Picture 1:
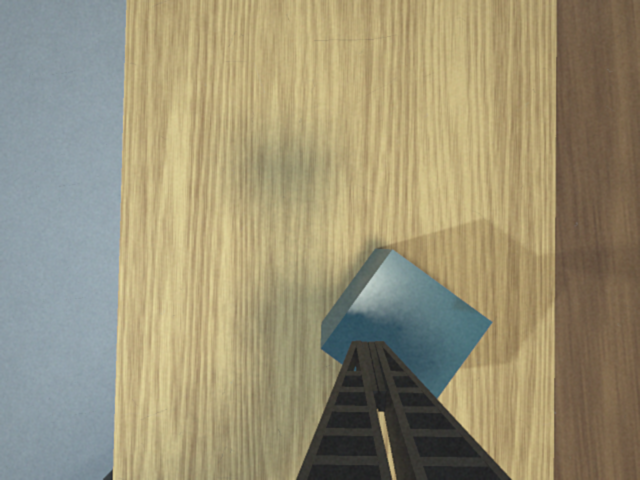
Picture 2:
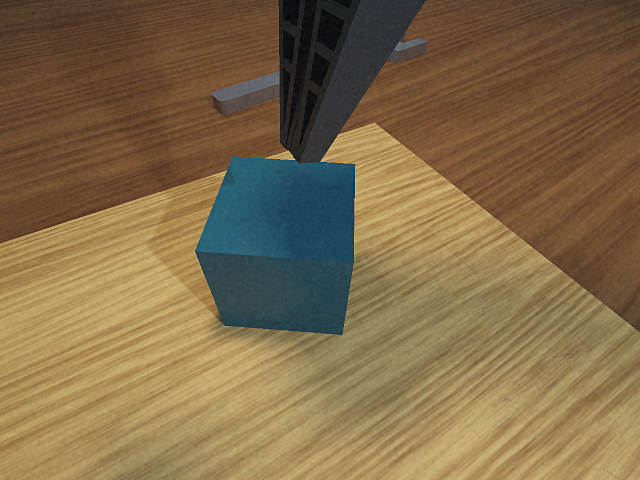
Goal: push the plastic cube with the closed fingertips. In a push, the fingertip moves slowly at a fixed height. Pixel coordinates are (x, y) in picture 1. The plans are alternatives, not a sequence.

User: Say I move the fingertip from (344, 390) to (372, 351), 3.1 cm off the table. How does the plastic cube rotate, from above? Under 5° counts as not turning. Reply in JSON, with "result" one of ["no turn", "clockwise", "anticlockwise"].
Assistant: {"result": "no turn"}

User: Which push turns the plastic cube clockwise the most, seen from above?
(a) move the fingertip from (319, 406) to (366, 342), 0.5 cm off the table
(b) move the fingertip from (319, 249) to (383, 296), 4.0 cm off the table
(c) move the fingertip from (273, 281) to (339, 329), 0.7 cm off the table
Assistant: (b)

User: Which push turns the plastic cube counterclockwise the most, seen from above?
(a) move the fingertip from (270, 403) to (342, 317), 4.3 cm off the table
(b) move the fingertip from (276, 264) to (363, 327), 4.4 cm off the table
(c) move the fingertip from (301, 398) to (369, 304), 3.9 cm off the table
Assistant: (b)
